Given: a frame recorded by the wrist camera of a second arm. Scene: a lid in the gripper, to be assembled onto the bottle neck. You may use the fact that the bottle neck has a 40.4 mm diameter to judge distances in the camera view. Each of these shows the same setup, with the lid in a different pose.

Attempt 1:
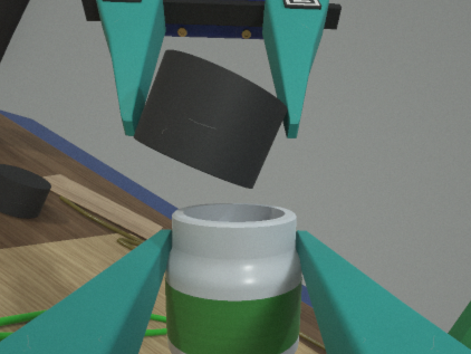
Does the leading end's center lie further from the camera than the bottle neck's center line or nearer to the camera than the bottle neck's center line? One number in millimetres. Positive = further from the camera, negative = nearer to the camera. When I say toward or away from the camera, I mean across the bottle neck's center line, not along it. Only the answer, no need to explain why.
12.7
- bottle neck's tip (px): (234,211)
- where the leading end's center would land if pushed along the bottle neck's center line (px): (195,205)

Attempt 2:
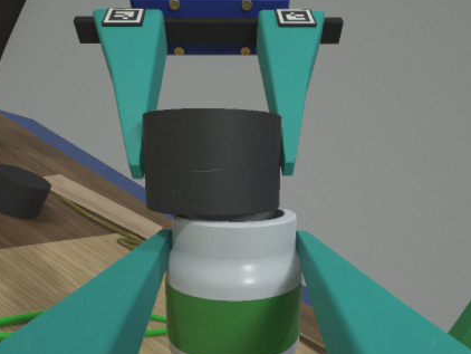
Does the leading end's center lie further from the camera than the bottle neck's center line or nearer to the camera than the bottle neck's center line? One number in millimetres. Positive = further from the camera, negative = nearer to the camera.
4.5
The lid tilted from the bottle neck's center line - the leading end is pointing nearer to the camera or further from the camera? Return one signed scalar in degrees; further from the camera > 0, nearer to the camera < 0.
-2
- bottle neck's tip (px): (234,211)
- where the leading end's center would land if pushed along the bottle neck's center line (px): (213,209)

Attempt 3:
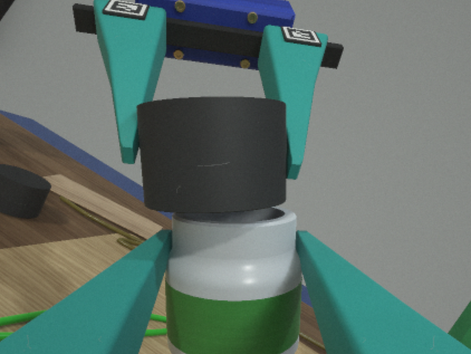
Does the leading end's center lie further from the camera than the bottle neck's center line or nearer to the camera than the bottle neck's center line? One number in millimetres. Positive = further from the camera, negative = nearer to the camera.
-2.2
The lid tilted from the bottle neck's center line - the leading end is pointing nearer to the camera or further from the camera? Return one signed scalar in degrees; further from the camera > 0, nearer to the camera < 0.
0
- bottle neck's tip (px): (234,211)
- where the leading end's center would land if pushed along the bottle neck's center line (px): (216,213)

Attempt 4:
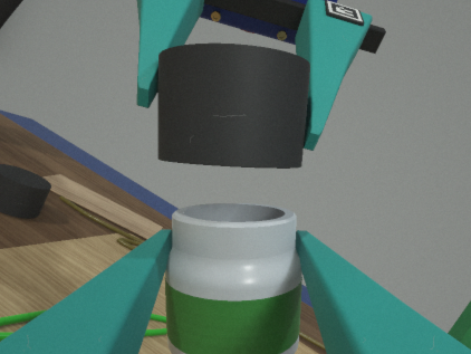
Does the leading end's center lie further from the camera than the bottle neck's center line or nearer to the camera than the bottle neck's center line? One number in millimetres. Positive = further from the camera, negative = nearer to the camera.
-1.9
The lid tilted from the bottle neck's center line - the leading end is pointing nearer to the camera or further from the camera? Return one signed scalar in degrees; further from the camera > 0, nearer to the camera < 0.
0
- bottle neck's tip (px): (234,211)
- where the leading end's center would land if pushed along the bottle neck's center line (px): (229,212)

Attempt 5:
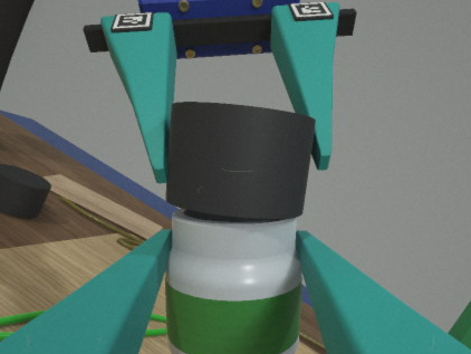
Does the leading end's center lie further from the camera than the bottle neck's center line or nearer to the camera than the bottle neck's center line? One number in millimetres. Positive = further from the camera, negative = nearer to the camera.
0.1
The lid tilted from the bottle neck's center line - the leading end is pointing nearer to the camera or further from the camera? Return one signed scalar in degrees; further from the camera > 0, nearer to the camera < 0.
0
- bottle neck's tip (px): (234,211)
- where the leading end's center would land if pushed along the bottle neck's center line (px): (234,211)

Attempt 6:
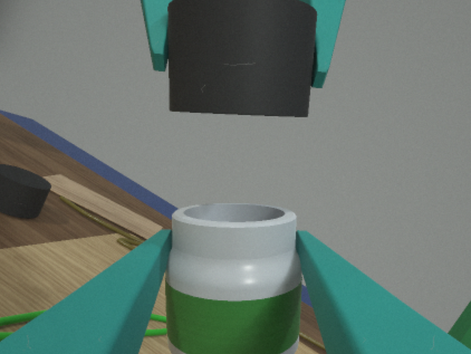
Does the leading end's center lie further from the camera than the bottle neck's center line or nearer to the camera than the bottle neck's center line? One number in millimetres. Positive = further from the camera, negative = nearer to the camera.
5.6
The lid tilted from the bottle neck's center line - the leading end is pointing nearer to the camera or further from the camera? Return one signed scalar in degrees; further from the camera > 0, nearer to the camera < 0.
5
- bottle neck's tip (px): (234,211)
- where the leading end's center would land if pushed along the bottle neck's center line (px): (237,209)

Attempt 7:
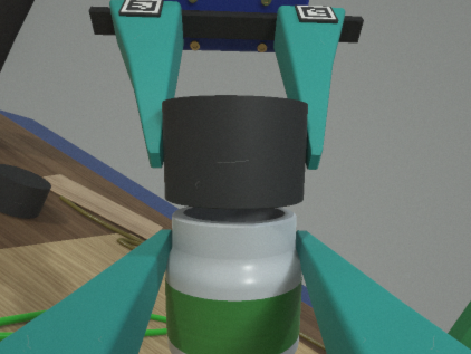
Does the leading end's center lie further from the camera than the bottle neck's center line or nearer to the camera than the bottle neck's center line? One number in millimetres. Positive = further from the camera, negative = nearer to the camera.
0.0
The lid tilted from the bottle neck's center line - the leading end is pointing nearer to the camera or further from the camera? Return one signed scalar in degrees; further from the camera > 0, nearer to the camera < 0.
0
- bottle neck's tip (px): (234,211)
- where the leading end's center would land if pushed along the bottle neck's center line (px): (234,211)
